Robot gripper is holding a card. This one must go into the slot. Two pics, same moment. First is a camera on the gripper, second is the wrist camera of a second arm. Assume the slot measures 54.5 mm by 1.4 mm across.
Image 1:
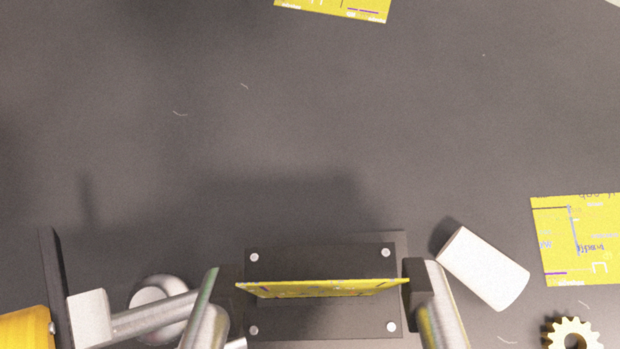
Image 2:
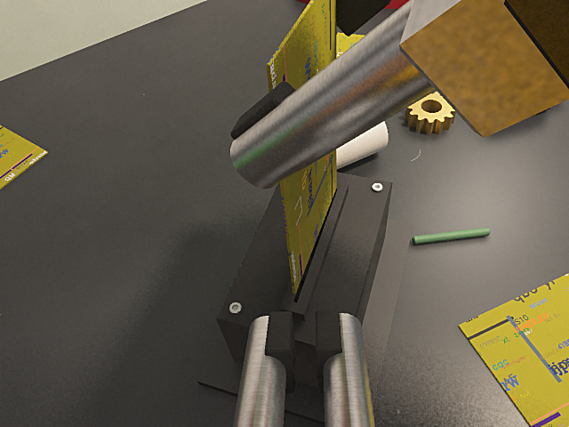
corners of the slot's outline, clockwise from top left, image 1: [266, 296], [370, 293], [370, 295], [266, 298]
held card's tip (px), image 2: [316, 235]
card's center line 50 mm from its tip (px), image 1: [319, 289]
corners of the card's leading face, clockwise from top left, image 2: [333, 189], [335, 190], [296, 291], [294, 290]
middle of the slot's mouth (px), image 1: [317, 296]
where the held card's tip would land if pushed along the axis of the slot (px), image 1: [317, 295]
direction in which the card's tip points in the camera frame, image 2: [0.07, 0.68, 0.73]
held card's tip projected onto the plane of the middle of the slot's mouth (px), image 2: [317, 240]
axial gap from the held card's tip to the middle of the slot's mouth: 3.3 mm
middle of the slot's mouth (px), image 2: [317, 240]
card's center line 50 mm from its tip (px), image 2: [311, 127]
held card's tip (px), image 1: [317, 295]
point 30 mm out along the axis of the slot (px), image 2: [314, 188]
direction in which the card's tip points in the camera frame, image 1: [0.00, 0.32, 0.95]
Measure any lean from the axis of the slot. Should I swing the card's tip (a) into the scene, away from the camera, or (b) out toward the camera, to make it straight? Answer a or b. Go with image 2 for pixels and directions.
a
